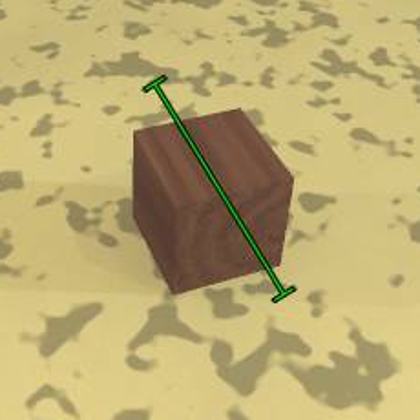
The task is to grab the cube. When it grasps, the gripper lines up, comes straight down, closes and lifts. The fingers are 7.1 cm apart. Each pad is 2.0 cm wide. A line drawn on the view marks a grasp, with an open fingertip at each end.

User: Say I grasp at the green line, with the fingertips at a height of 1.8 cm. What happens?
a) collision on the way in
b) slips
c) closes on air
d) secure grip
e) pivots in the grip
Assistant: d
